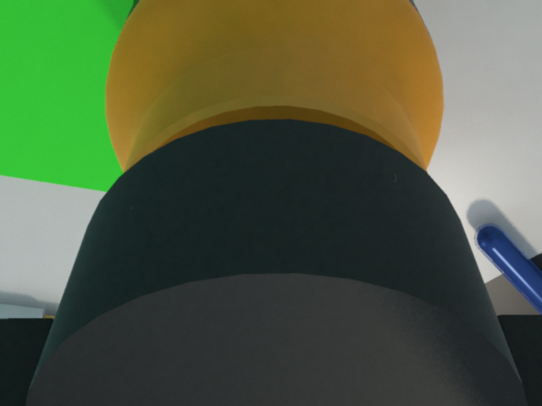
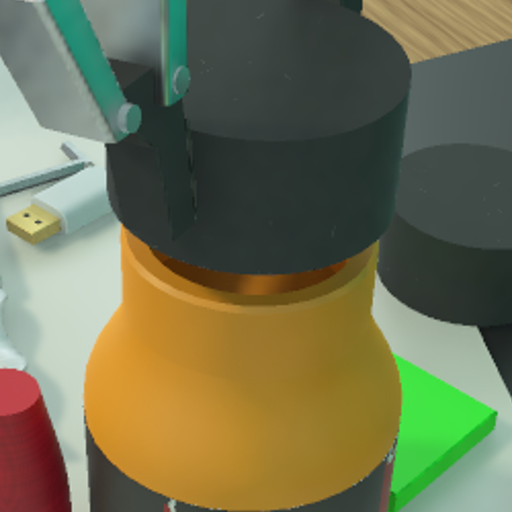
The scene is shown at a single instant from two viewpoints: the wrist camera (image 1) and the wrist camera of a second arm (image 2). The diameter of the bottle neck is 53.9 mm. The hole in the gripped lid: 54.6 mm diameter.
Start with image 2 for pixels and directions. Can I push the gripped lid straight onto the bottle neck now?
Yes. It's lined up and straight, so guide it straight on.
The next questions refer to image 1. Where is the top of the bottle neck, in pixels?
(275, 243)
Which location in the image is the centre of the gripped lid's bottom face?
(274, 284)
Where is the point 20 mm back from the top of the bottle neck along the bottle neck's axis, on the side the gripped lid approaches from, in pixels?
(276, 335)
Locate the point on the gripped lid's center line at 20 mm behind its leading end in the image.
(275, 392)
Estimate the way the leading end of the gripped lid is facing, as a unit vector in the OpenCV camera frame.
[0.00, -0.60, 0.80]
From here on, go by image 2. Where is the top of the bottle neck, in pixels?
(250, 230)
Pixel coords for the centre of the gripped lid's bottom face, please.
(252, 190)
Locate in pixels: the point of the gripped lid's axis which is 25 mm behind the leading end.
(257, 77)
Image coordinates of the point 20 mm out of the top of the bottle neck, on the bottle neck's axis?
(254, 145)
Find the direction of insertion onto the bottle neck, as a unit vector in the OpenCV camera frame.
[-0.09, 0.70, 0.71]
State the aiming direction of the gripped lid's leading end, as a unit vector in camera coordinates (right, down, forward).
[-0.09, 0.70, 0.71]
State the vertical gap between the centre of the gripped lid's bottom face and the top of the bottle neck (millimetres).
9.6 mm
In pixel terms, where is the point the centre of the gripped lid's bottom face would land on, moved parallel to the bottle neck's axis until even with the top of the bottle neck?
(251, 230)
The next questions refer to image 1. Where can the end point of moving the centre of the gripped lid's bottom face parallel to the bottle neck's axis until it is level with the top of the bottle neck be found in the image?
(274, 243)
